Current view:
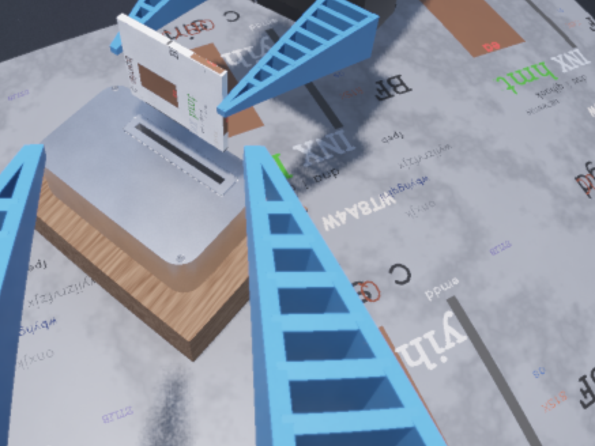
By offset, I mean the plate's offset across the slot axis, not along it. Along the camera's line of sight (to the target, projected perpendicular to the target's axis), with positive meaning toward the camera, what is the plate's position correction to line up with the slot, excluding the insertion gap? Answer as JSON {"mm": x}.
{"mm": 1.5}
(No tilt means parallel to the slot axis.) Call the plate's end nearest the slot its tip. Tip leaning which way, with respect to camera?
Away from the camera.
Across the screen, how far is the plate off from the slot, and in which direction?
2.0 mm to the right
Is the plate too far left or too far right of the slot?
right
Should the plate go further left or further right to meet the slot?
left
